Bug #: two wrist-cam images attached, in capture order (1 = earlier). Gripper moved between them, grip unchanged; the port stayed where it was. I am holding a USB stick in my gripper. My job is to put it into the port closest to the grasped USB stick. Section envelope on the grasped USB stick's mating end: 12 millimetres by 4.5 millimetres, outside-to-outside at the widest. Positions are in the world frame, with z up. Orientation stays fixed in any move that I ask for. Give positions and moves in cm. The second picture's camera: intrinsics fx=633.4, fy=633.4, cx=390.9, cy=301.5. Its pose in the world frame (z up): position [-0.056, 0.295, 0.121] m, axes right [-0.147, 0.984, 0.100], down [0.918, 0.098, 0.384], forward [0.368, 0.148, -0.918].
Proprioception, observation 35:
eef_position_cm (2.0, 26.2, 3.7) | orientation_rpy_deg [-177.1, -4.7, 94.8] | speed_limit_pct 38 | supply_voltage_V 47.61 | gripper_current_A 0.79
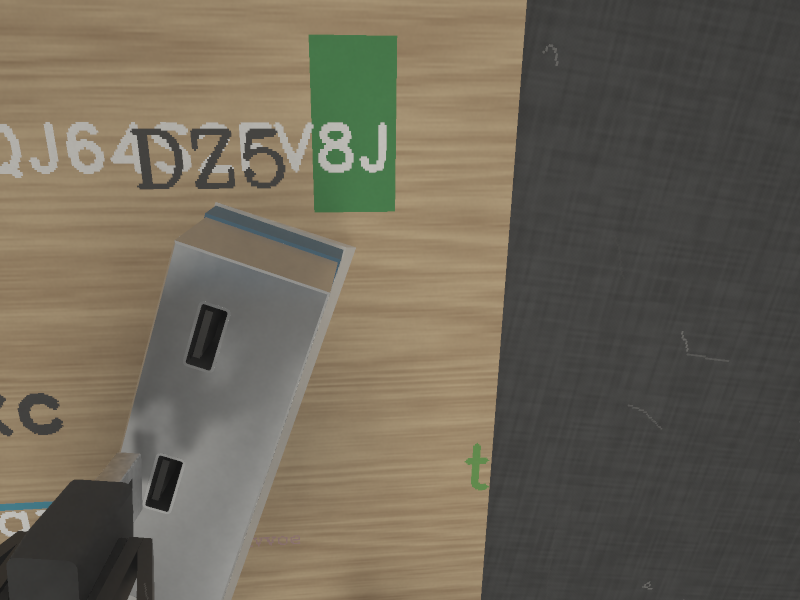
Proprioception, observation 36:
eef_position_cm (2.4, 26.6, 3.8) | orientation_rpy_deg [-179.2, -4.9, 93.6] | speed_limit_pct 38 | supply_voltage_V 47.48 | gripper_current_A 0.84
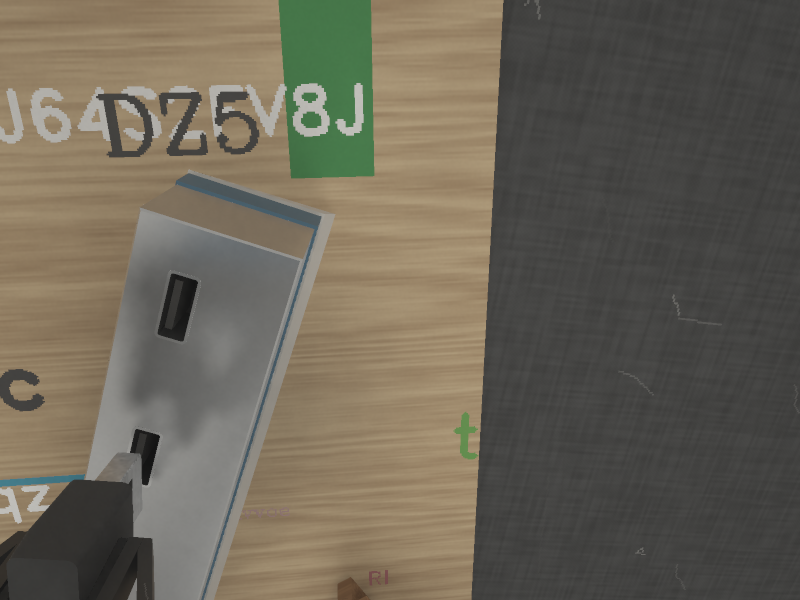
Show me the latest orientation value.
[-179.2, -4.9, 93.6]
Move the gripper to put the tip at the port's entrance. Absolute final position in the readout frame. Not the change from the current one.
(2.2, 26.7, 3.4)
